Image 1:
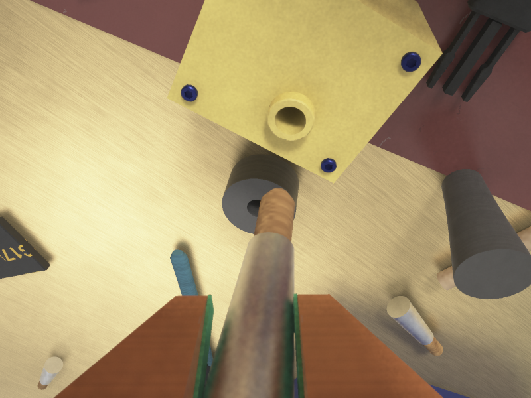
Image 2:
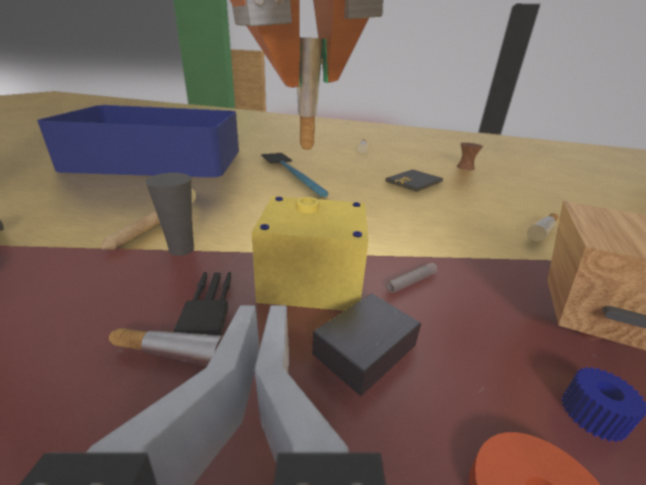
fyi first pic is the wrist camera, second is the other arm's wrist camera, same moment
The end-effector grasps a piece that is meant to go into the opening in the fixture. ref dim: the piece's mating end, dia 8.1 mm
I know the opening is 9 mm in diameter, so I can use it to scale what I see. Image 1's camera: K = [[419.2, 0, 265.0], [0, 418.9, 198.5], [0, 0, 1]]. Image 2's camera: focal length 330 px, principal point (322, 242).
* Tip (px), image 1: (278, 196)
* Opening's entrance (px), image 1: (290, 121)
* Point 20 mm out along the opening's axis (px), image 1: (283, 161)
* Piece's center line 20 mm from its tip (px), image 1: (269, 258)
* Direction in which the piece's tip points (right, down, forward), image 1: [0.12, -0.63, 0.77]
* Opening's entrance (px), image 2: (307, 201)
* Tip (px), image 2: (306, 148)
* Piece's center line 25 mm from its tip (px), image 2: (307, 99)
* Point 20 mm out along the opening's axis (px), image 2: (308, 167)
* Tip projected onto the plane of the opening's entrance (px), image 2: (305, 198)
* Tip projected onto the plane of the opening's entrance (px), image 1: (290, 131)
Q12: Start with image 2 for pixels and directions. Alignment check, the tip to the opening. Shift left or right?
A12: Right
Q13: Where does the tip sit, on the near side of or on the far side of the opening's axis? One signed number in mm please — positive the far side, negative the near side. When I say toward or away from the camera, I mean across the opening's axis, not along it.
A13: 3.3
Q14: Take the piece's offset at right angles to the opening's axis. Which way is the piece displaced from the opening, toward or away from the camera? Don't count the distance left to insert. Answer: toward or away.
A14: away
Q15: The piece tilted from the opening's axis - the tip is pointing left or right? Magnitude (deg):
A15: 1 degree right
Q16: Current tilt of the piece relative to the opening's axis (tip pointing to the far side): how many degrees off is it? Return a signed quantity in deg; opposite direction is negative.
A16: 1
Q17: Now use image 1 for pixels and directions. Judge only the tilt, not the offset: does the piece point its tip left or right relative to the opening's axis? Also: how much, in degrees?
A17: 1 degree left
